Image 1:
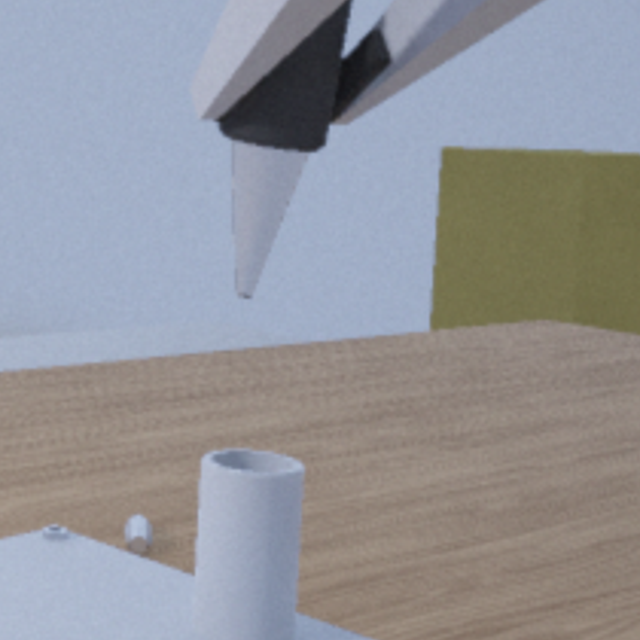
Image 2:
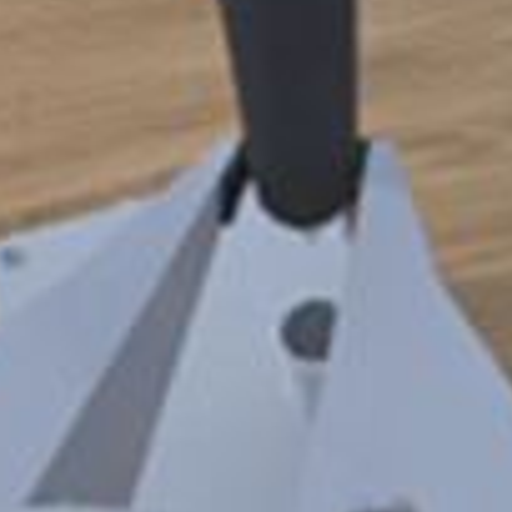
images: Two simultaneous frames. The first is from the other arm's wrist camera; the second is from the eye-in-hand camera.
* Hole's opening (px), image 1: (252, 461)
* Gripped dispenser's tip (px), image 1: (243, 296)
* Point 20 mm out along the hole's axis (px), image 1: (259, 329)
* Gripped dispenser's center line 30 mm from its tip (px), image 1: (277, 101)
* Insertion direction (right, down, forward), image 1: [-0.04, 1.00, 0.07]
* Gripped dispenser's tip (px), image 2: (311, 237)
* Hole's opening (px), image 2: (314, 330)
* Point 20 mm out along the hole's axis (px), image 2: (306, 281)
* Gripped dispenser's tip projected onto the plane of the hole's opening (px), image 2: (321, 298)
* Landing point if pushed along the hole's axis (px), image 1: (234, 451)
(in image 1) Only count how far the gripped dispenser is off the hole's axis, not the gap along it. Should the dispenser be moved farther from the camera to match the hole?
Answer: No
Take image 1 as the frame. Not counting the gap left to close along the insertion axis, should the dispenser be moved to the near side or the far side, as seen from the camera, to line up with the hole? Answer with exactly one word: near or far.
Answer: near
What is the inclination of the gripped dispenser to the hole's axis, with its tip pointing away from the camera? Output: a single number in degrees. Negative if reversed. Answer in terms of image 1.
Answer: 5
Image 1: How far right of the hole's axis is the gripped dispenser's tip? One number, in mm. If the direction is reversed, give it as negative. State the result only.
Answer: -3
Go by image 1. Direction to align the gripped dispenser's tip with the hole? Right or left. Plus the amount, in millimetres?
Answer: Right, 3 mm
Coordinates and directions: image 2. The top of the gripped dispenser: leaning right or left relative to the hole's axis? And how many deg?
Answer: Right, 1°
